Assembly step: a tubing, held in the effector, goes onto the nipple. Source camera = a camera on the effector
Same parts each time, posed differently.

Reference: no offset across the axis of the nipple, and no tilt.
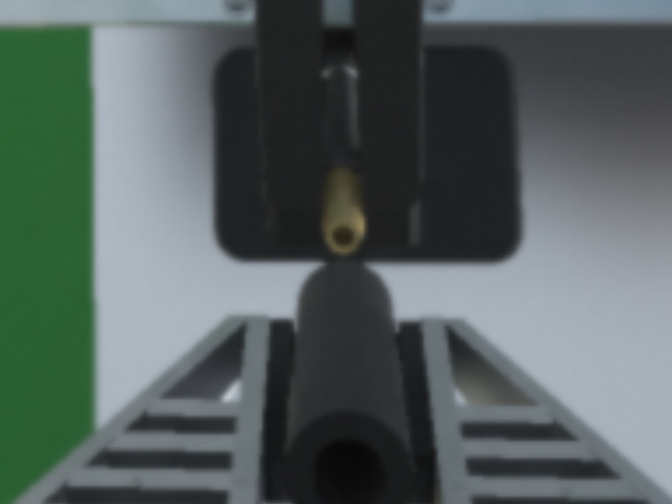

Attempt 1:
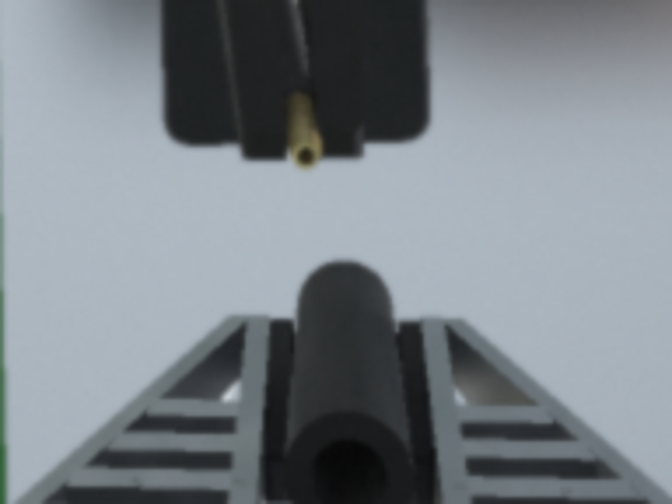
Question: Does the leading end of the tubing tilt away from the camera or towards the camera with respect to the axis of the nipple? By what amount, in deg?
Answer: Away, 6°
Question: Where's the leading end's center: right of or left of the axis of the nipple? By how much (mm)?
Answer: Right, 1.2 mm
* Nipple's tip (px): (305, 156)
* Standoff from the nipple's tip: 69.2 mm

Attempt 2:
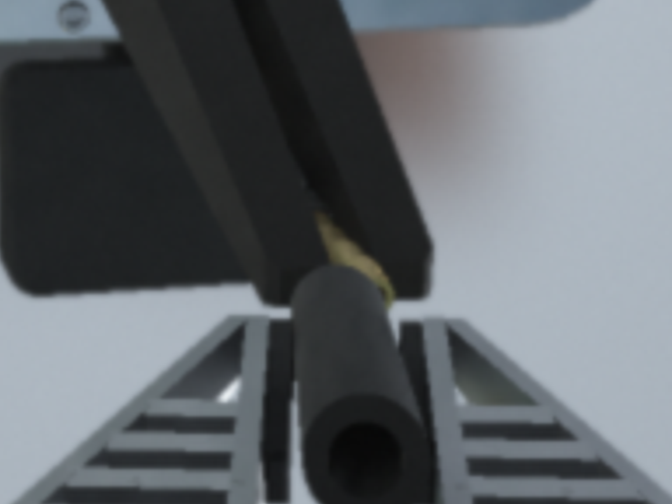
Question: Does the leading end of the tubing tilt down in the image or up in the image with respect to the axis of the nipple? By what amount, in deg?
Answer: Down, 3°
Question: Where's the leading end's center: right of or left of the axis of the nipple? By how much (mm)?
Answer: Left, 4.3 mm
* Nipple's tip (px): (375, 297)
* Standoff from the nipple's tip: 3.2 mm

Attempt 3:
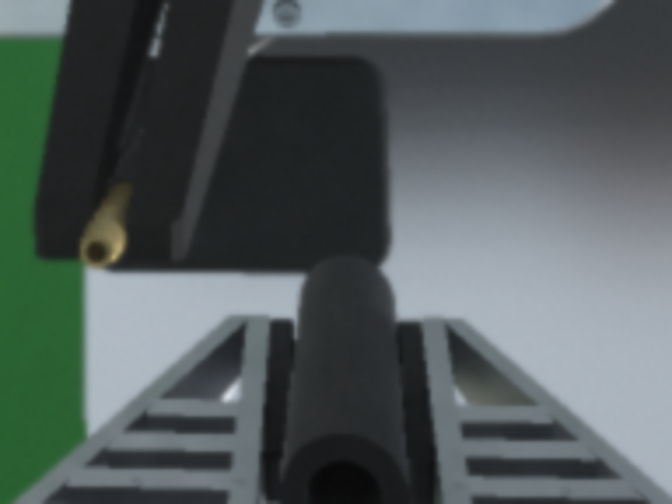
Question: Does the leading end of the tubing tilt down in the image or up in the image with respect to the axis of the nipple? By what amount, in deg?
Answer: Up, 3°
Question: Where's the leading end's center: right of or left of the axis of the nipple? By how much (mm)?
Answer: Right, 25.8 mm
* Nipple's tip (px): (96, 252)
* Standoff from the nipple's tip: 24.8 mm

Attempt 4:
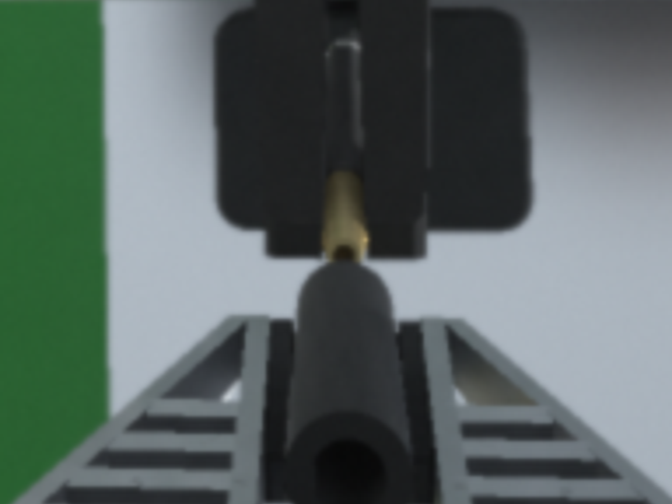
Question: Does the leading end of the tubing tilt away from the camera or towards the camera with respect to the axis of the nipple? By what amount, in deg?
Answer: Away, 3°
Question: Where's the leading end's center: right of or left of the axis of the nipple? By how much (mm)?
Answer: 0.0 mm
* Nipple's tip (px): (344, 255)
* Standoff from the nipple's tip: 15.4 mm

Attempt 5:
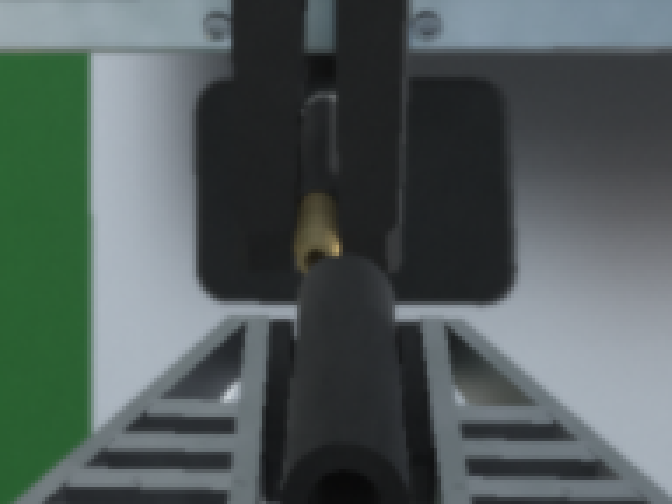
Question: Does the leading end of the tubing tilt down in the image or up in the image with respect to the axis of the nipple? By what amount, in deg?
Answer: Up, 6°
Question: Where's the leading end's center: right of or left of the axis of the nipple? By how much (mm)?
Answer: Right, 2.8 mm
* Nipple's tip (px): (316, 260)
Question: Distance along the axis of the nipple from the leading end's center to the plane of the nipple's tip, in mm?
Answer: Hard to tell from nearly end-on: roughly 11 to 29 mm. A look from the side would help.
